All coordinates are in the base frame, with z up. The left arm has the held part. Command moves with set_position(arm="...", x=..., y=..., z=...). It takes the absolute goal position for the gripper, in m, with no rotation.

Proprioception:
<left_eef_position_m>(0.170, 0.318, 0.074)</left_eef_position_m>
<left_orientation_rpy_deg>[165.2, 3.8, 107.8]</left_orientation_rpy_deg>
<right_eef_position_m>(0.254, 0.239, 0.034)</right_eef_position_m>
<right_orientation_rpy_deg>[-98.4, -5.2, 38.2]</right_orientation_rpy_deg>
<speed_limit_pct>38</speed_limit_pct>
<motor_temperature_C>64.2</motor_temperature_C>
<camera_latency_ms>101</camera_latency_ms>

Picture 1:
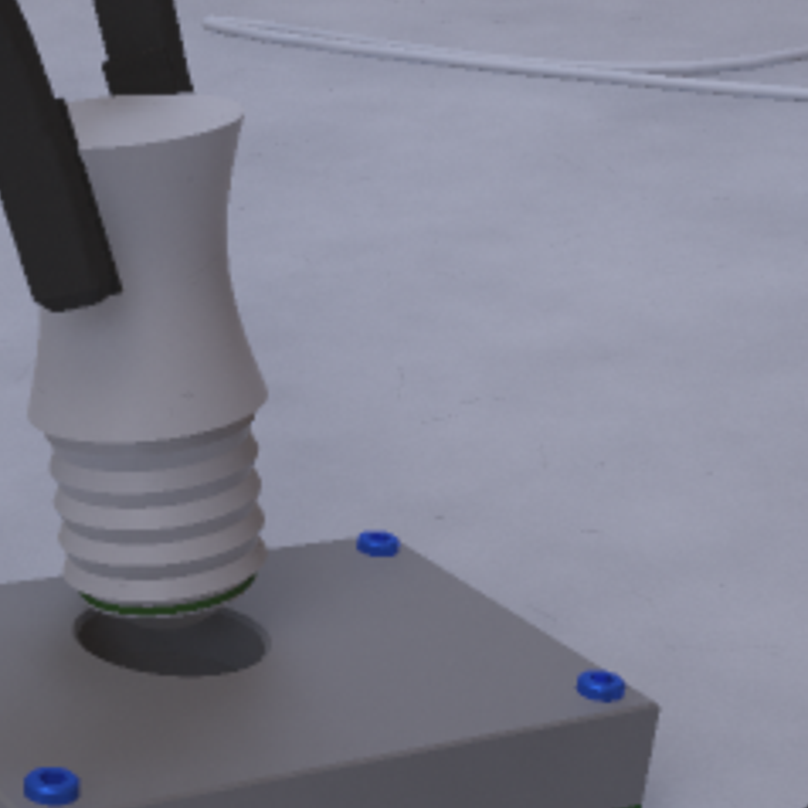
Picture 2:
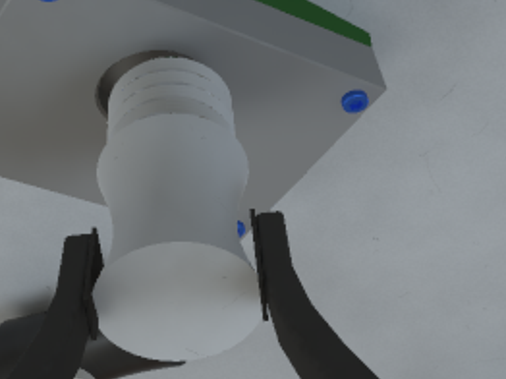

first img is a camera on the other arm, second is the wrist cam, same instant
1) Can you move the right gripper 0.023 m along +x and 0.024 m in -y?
set_position(arm="right", x=0.277, y=0.215, z=0.034)

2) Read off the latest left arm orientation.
[165.2, 3.8, 107.8]
